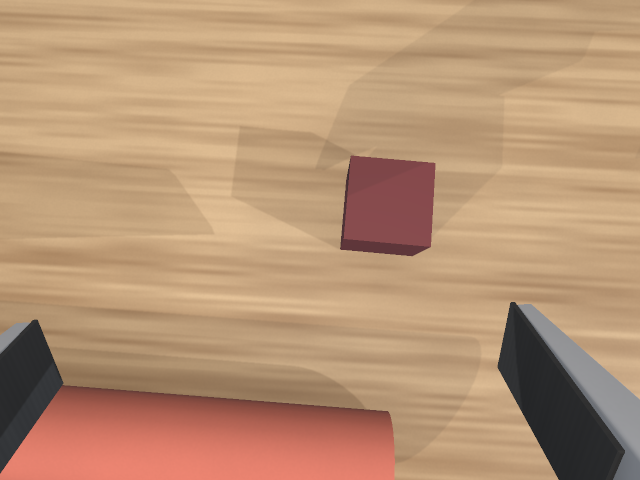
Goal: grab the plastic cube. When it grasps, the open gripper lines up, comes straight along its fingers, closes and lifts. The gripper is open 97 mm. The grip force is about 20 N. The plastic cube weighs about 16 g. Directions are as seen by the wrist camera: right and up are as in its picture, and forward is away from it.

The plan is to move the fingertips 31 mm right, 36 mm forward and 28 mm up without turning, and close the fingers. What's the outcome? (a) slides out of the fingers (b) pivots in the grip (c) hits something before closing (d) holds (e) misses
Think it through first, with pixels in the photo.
Open fingertips: (231, 228) and (554, 216)
Their height above the table: 25 mm
Way in: clear.
The fingers overlap it by 5 mm from their tips.
Width at the pads: 26 mm
Once gripped, the pads press on it about 5° from head-on.
Weight: about 16 g
Center of mass: (384, 209)
The pads can hold that.
Answer: d

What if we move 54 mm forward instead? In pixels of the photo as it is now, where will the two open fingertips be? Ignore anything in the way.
(151, 311) and (434, 300)

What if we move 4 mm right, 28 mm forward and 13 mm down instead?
(129, 373) and (475, 360)

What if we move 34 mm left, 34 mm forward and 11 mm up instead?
(6, 284) and (336, 272)

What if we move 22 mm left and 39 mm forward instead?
(62, 318) and (377, 306)

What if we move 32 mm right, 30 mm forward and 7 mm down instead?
(230, 348) and (569, 336)

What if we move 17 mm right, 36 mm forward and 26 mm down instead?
(185, 407) and (507, 396)
